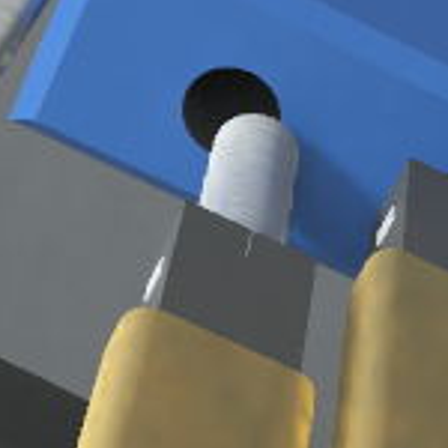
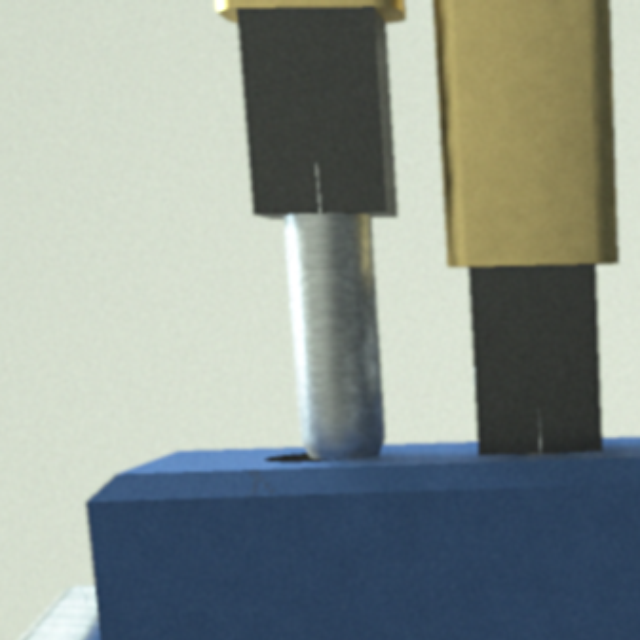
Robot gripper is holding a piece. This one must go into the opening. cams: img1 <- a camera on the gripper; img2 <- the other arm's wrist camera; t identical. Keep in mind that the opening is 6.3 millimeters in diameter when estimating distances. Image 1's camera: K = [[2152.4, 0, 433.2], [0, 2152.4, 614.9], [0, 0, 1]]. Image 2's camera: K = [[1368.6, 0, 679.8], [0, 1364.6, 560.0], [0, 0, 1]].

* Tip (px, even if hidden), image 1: (257, 146)
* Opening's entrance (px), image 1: (231, 113)
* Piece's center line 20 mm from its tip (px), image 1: (224, 304)
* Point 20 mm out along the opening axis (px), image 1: (194, 269)
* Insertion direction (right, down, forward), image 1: [0.03, -0.62, 0.78]
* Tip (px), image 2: (345, 455)
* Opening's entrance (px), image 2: (312, 457)
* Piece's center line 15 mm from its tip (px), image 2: (328, 226)
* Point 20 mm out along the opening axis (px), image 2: (289, 151)
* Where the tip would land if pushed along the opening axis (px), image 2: (345, 457)
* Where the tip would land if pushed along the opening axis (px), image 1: (257, 145)
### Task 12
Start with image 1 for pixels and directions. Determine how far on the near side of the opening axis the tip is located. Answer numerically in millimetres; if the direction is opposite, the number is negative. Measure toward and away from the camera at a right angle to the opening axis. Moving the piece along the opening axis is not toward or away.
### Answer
-2
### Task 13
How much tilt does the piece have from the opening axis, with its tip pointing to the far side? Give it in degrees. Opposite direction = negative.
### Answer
0
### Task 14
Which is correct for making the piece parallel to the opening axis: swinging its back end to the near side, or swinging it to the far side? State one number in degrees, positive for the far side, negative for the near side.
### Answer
0
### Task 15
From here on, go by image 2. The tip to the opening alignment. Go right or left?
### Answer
Left
